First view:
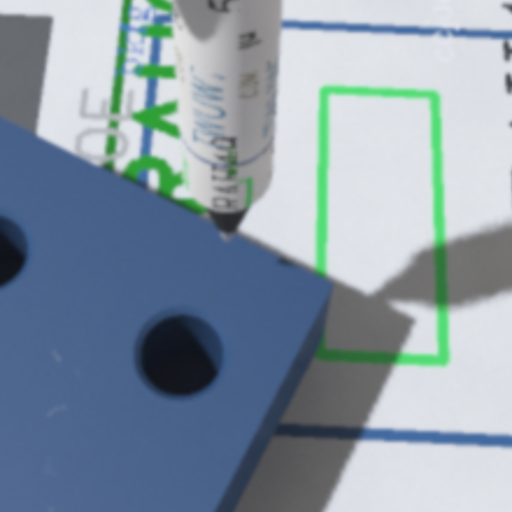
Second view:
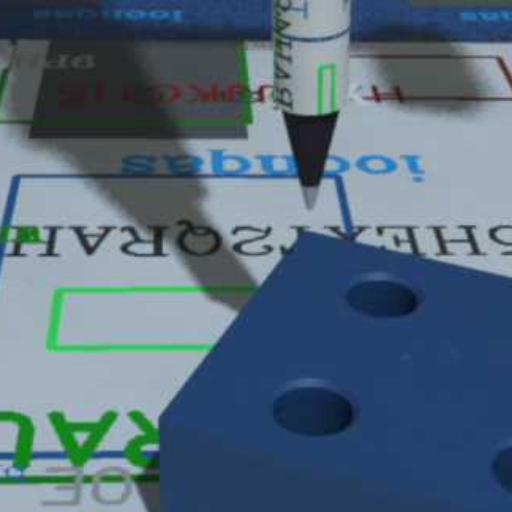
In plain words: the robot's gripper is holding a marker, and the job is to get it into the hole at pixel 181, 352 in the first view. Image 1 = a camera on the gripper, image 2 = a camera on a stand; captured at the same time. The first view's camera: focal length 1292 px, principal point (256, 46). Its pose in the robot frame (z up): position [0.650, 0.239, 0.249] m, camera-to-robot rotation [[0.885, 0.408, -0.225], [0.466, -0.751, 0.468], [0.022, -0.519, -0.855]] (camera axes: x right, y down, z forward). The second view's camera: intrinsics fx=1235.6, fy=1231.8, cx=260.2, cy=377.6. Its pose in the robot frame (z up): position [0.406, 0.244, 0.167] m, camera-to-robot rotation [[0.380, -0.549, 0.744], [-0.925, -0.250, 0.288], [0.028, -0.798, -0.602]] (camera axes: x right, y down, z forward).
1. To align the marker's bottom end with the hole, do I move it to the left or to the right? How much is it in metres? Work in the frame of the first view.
Left, 0.0085 m
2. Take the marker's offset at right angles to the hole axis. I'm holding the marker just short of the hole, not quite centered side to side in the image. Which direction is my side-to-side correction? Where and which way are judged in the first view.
Leftward.
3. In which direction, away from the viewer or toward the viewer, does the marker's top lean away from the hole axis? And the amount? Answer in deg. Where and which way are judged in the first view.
Away, 3°
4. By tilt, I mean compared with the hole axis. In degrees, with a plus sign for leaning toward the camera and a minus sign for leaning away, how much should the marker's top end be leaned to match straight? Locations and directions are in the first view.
+3°
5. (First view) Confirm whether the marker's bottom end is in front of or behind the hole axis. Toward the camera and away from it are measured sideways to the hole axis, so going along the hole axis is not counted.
Behind
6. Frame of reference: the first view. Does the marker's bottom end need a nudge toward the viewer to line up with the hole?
Yes
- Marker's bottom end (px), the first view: (227, 237)
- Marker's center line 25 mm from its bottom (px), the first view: (227, 166)
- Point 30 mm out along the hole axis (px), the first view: (176, 290)
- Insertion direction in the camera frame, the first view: [-0.02, 0.52, 0.85]
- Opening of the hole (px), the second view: (382, 294)
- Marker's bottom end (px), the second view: (310, 208)
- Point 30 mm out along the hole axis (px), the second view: (396, 160)
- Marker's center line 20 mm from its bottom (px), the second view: (310, 115)
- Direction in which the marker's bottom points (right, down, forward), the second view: [0.02, 0.79, 0.61]
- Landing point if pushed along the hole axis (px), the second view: (306, 276)
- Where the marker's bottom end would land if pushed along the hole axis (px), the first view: (227, 272)
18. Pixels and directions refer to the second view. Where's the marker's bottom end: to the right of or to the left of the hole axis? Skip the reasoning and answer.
Left
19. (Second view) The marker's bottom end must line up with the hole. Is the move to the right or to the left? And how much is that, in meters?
Right, 0.0158 m
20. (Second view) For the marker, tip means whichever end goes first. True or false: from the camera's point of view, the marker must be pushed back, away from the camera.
False
